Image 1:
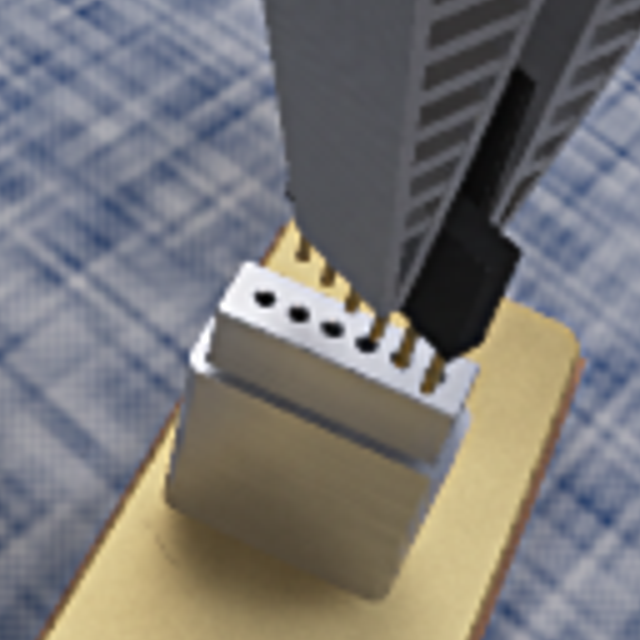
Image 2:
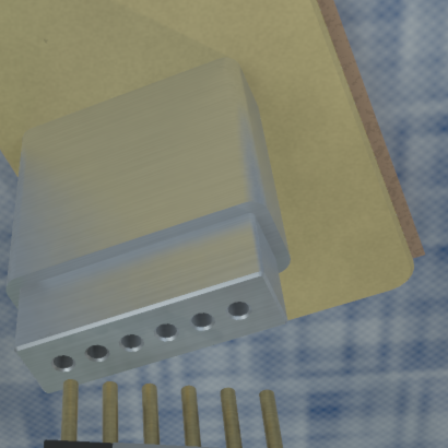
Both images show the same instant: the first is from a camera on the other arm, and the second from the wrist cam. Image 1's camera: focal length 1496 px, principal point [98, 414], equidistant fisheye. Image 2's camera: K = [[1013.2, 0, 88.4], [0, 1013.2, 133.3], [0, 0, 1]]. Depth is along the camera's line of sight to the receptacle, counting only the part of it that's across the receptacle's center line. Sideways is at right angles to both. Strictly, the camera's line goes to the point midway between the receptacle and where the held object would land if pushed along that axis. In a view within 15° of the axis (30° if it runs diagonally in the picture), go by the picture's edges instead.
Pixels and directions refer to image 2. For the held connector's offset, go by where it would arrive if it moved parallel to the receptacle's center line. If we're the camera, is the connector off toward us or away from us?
away from us

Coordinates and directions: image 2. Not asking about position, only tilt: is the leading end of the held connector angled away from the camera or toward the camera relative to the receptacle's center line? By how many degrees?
0 deg

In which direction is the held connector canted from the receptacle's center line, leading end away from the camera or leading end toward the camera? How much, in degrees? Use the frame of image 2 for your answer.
0 deg

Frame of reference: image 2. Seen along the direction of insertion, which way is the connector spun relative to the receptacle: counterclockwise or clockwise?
It's spun clockwise.

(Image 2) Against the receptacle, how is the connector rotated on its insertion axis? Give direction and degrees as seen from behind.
Clockwise 28°

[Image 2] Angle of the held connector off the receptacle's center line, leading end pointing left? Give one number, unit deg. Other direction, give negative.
0
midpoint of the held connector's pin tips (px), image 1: [363, 321]
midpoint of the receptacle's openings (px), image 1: [349, 336]
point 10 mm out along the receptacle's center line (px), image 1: [365, 289]
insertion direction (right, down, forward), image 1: [-0.08, 0.57, 0.82]
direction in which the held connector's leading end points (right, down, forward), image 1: [-0.08, 0.57, 0.82]
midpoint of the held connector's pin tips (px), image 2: [169, 389]
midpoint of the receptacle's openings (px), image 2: [148, 337]
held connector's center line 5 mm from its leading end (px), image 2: [171, 421]
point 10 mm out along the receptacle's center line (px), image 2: [151, 397]
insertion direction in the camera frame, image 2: [0.01, -0.59, 0.80]
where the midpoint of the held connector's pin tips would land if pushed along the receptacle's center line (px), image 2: [166, 347]
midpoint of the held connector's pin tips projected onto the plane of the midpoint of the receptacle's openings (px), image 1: [352, 354]

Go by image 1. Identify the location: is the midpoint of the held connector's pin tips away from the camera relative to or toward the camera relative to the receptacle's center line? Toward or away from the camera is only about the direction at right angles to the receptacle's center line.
toward

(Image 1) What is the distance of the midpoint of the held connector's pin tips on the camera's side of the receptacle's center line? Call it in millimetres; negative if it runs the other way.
3
